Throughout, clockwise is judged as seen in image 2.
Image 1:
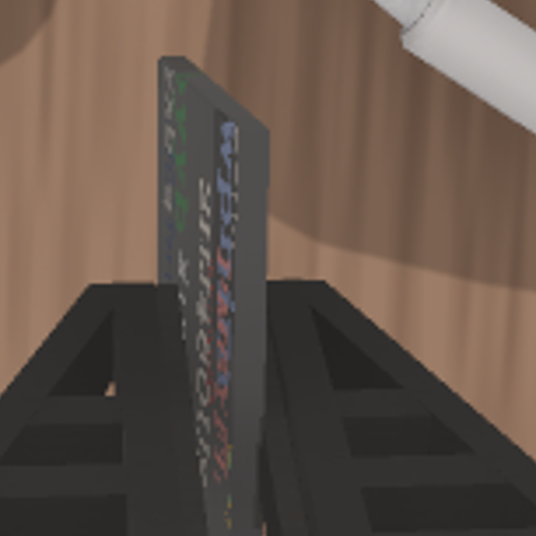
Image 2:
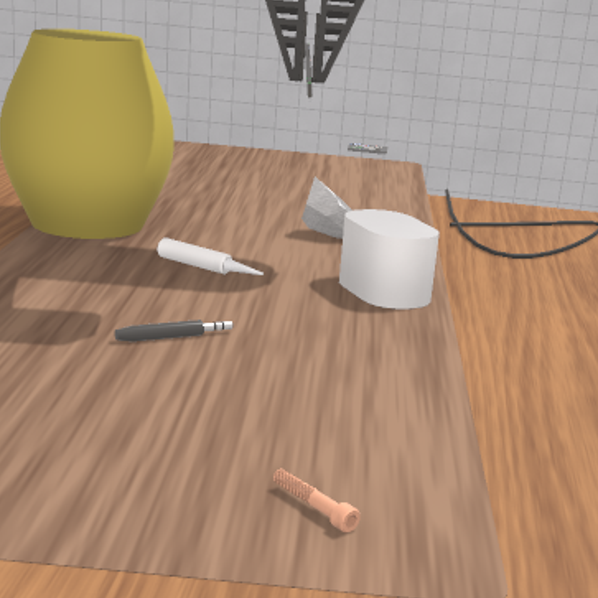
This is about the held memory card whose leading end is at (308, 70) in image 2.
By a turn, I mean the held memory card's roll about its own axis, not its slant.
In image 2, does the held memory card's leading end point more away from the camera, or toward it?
toward

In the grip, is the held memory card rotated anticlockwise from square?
yes
